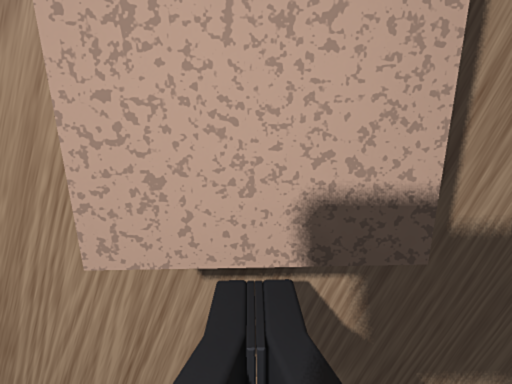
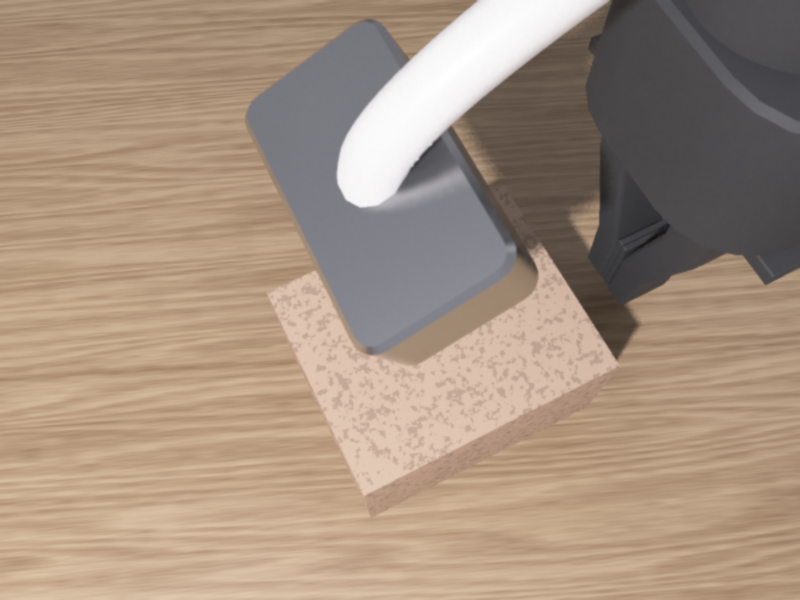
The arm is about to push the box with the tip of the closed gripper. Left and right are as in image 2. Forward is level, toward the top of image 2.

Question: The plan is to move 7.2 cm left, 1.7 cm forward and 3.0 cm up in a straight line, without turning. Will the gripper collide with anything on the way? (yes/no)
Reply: yes
